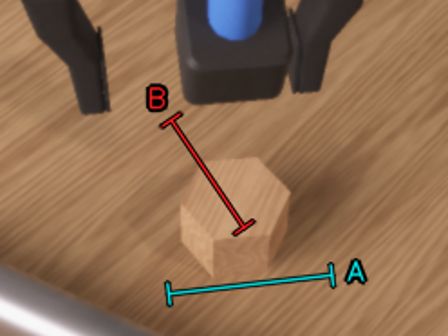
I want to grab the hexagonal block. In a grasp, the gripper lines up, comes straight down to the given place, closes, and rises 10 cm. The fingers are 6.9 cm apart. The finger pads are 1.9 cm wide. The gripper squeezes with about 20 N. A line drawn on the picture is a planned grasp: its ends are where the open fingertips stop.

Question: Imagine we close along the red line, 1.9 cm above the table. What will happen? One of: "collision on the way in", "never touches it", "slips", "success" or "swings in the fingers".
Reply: collision on the way in
